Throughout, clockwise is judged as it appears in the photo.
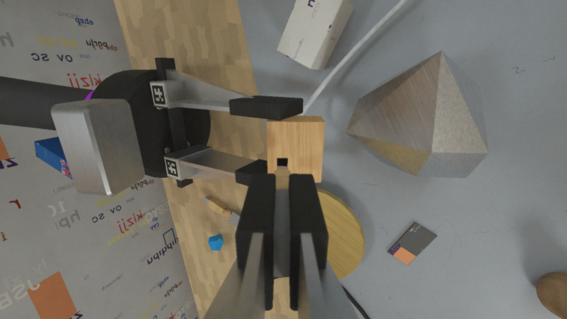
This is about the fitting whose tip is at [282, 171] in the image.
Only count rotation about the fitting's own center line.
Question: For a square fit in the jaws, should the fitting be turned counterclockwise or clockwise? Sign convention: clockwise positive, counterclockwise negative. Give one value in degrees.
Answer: 0
